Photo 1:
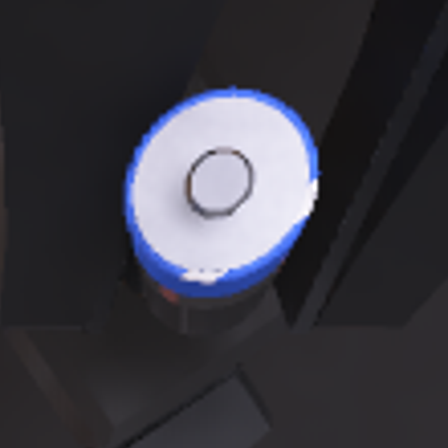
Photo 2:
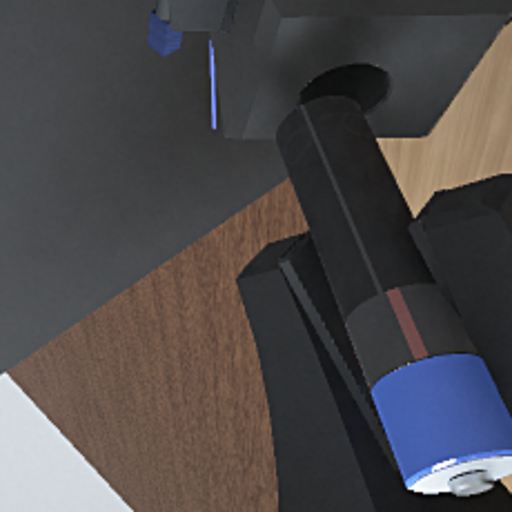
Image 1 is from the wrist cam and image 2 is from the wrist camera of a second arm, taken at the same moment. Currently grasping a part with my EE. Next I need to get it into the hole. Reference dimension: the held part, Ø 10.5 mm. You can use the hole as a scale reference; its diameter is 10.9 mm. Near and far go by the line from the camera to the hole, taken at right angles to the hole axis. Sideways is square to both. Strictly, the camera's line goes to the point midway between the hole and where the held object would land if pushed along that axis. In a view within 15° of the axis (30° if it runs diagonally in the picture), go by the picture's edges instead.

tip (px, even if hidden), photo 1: (206, 274)
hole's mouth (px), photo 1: (174, 236)
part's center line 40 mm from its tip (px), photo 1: (217, 197)
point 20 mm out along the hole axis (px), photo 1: (213, 205)
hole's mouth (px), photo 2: (344, 95)
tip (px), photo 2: (317, 125)
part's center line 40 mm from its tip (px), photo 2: (449, 433)
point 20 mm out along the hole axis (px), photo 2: (377, 232)
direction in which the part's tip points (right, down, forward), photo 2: [-0.11, -0.82, 0.56]
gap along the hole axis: 4.9 mm
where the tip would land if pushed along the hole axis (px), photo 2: (310, 94)
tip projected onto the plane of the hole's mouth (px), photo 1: (196, 279)

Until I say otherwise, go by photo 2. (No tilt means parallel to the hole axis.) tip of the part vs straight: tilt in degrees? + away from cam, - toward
+3.0°

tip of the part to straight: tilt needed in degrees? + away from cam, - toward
-3.0°

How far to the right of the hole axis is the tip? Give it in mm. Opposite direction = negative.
-3.8

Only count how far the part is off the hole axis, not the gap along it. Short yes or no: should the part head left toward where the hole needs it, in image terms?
No

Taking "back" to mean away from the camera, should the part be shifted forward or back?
back

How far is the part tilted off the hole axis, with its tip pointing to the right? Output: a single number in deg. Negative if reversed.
-8.2

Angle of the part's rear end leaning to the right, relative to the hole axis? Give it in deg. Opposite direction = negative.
+8.2

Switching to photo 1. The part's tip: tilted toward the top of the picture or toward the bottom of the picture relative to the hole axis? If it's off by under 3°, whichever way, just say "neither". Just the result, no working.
neither
